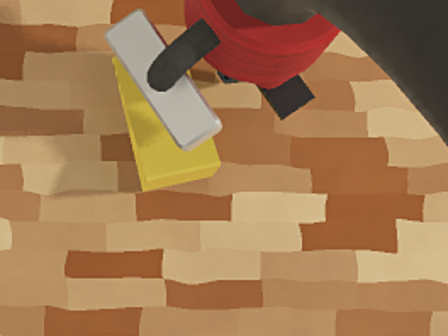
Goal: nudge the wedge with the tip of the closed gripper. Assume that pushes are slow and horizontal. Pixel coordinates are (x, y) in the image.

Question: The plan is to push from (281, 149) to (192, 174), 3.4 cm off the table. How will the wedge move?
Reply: It slides, and turns clockwise by about 20° (seen from above).
